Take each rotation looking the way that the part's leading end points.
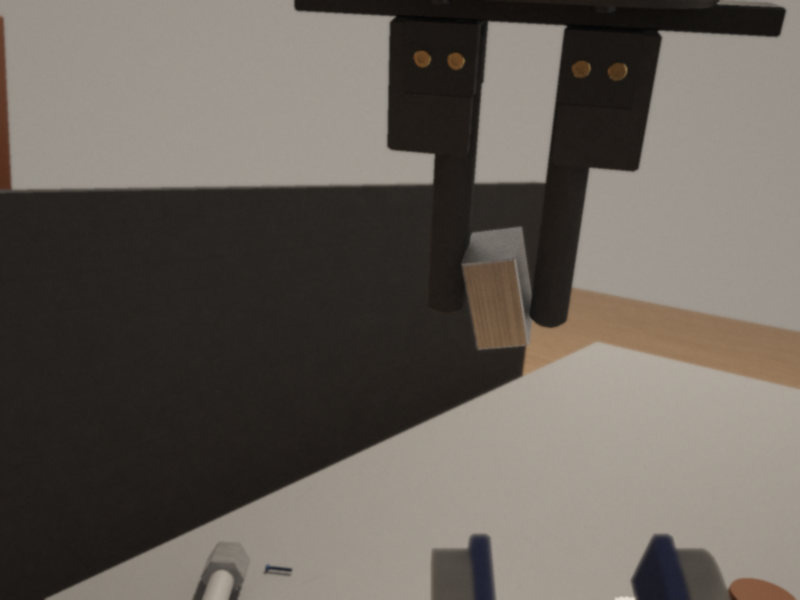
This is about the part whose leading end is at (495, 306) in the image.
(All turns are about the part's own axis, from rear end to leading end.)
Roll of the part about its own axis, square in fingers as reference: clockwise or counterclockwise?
clockwise
